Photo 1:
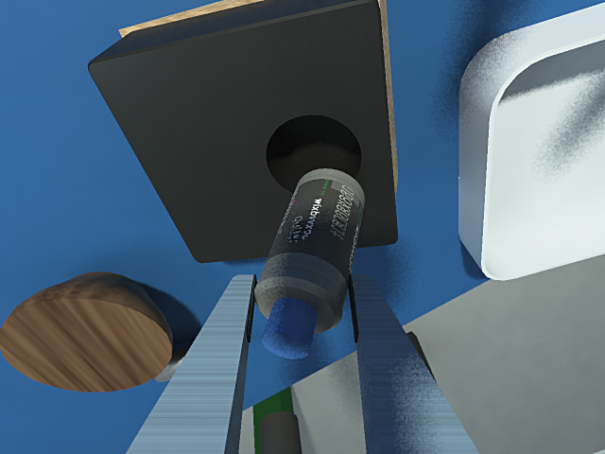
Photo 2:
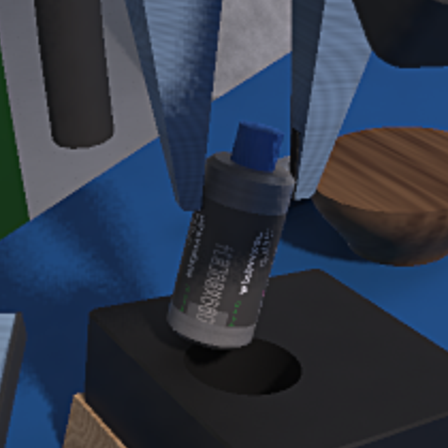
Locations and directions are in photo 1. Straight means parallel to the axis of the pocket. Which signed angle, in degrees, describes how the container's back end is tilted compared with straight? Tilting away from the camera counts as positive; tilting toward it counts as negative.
+3°
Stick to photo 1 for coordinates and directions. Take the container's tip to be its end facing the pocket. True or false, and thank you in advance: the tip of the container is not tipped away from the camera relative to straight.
True
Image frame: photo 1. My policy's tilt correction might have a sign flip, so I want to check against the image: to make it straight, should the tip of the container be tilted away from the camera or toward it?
The tip should be tilted away from the camera.
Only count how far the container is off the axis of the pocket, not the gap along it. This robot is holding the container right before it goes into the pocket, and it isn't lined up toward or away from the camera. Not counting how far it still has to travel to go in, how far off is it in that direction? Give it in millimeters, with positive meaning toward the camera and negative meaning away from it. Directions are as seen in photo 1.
-13.1 mm
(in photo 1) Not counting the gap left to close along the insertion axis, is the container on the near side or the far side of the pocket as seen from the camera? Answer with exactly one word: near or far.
far
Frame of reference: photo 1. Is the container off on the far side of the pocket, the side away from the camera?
Yes
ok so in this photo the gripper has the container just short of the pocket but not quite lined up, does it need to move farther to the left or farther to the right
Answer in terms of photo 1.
farther to the left
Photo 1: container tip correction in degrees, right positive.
-9
